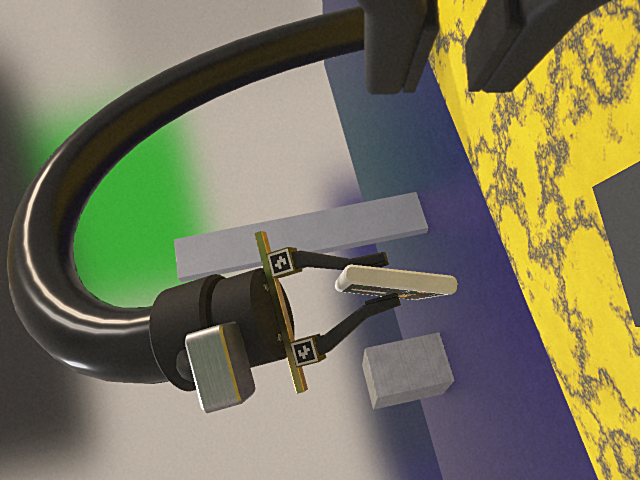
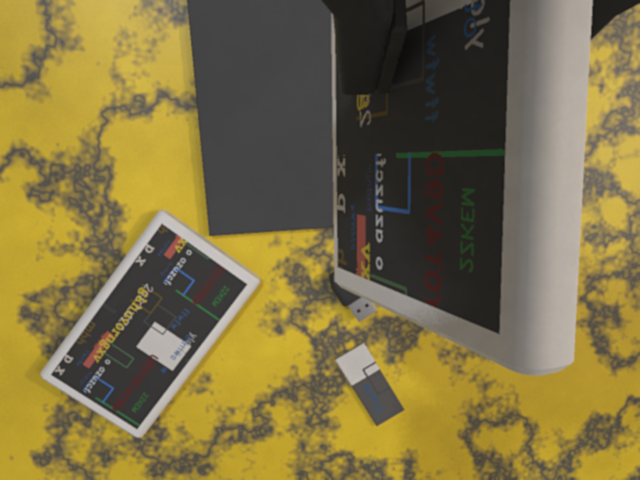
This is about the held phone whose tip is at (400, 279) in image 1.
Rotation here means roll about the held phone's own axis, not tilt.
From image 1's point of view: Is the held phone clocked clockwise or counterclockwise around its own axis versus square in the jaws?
clockwise
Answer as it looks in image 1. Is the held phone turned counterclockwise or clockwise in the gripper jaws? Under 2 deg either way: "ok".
clockwise
